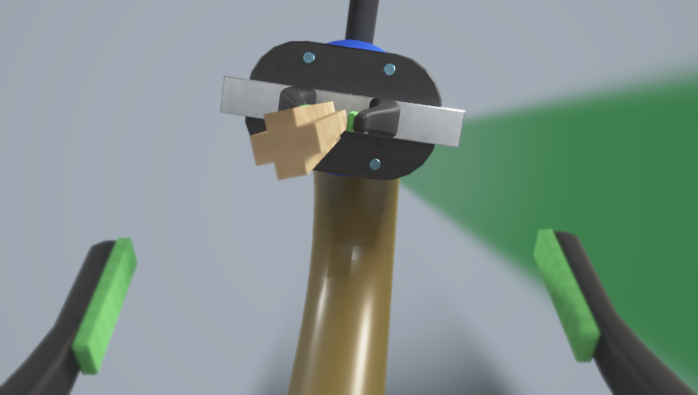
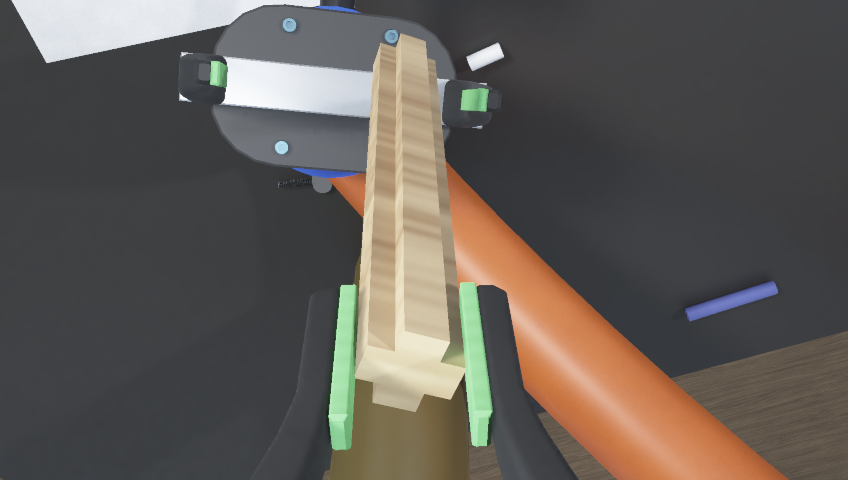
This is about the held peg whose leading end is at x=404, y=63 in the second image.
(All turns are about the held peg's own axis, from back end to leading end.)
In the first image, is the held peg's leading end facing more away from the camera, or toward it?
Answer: Toward
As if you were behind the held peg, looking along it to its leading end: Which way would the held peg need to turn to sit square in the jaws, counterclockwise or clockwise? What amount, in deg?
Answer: Counterclockwise, 19.6°
